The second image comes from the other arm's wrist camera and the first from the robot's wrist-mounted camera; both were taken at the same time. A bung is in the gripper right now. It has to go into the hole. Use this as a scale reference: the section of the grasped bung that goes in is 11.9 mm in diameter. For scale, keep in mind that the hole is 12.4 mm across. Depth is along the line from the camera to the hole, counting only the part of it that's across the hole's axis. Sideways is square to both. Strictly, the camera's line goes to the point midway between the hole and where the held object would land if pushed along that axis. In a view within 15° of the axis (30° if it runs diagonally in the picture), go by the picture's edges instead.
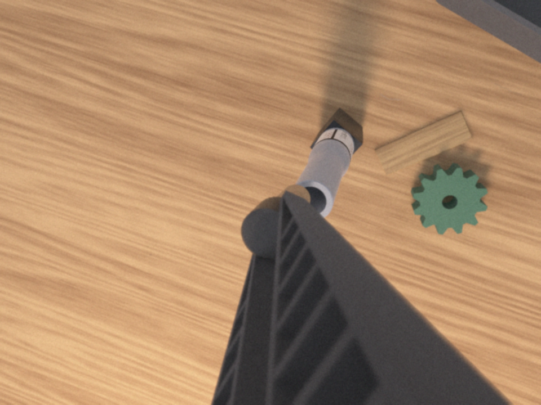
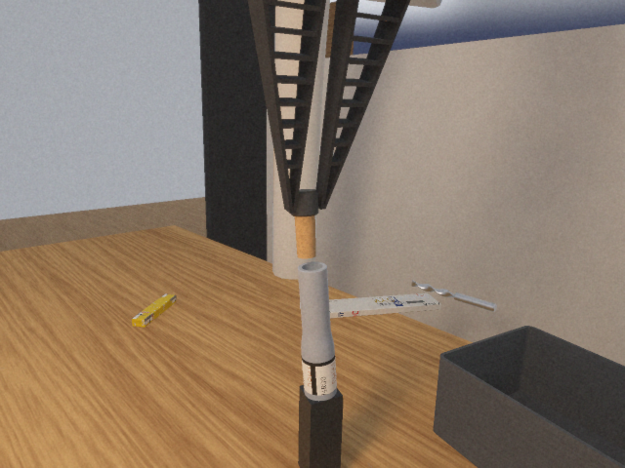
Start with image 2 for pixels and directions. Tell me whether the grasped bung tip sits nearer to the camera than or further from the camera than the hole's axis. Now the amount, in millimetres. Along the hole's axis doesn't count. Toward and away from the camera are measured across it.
Further, 4.9 mm
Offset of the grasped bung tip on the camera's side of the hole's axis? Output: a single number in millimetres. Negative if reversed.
-4.9
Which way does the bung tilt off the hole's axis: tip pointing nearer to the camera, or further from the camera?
Nearer
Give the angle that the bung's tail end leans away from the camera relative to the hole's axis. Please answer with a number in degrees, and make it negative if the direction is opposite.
5
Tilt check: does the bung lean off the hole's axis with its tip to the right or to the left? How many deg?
Left, 1 degree
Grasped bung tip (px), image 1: [295, 198]
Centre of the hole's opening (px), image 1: [310, 201]
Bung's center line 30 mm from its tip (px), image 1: [274, 224]
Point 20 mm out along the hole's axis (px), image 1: [301, 222]
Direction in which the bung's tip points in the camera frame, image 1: [0.28, -0.29, 0.91]
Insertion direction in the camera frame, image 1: [0.25, -0.38, 0.89]
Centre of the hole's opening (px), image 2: [312, 266]
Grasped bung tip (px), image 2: [306, 256]
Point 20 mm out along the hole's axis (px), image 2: [310, 234]
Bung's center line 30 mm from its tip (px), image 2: [304, 206]
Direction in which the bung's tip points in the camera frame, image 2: [0.04, 0.98, 0.17]
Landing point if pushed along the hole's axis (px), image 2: [307, 264]
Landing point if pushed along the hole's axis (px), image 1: [298, 193]
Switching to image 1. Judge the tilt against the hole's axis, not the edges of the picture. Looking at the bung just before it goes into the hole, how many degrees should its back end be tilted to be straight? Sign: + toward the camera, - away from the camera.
-4°
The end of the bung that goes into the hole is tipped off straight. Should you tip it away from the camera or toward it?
toward
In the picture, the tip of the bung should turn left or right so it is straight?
left
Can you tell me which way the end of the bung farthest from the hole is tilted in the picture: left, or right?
Left
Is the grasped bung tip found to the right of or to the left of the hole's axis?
Left
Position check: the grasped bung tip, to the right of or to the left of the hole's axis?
Left
